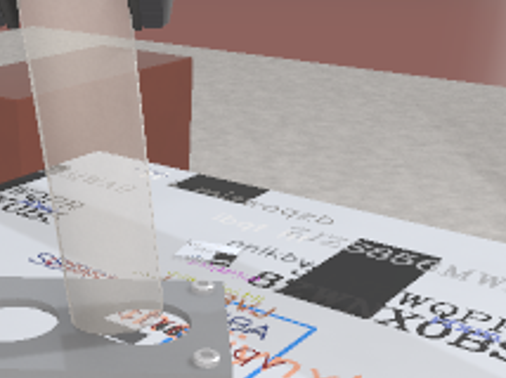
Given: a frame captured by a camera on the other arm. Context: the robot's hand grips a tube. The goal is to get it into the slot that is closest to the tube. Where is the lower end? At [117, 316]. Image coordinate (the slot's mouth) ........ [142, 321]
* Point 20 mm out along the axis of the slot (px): [143, 241]
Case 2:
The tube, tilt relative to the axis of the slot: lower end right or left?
Right
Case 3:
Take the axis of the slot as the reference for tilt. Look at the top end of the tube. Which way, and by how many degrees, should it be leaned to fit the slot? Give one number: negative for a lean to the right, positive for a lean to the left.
-7°
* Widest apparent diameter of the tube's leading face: 83 px
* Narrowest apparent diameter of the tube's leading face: 36 px
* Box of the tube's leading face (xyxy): [76, 298, 159, 335]
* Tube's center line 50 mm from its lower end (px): [87, 99]
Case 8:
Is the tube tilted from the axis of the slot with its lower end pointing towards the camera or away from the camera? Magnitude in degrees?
Towards, 1 degree
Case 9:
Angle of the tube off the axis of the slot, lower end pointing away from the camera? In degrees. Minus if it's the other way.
-1
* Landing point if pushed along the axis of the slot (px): [117, 321]
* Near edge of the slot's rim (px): [143, 344]
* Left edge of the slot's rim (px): [94, 321]
